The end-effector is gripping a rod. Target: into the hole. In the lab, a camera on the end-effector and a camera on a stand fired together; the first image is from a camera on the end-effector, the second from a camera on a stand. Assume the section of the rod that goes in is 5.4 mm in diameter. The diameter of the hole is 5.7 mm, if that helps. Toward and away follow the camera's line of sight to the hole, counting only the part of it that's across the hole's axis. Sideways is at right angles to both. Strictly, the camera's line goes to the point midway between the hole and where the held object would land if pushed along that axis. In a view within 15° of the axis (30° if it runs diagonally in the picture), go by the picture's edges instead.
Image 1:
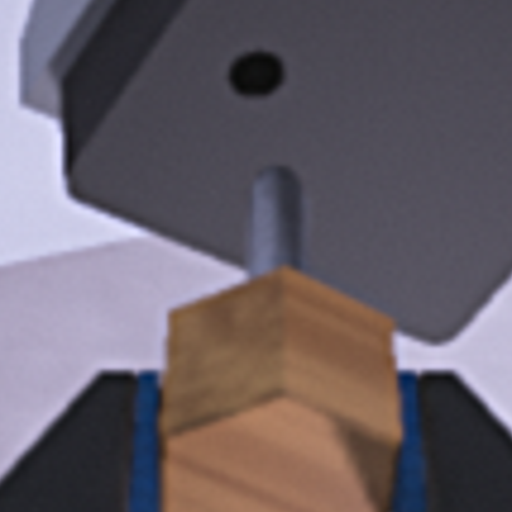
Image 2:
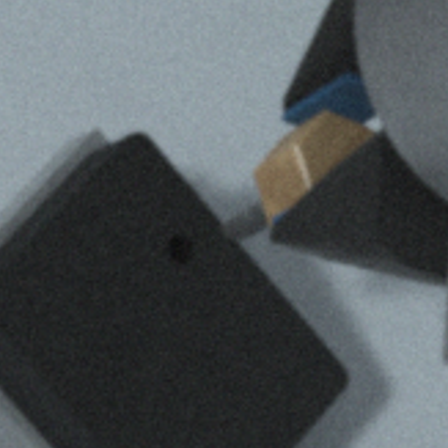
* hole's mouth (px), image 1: [257, 74]
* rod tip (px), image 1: [277, 181]
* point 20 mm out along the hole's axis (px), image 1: [282, 201]
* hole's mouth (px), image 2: [181, 249]
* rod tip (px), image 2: [231, 231]
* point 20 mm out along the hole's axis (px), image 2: [234, 229]
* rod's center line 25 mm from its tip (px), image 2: [305, 188]
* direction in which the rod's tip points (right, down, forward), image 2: [-0.45, 0.20, 0.87]
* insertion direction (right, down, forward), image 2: [-0.43, 0.08, 0.90]
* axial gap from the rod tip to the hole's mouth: 17.7 mm
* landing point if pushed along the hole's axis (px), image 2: [183, 249]
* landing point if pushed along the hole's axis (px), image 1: [255, 70]

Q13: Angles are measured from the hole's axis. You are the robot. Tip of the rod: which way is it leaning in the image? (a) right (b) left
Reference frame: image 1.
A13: a

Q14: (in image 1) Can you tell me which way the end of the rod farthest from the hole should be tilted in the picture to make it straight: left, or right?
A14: Right

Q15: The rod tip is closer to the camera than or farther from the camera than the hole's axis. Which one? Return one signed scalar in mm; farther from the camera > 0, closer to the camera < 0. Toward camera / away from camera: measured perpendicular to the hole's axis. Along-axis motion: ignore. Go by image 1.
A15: -0.6
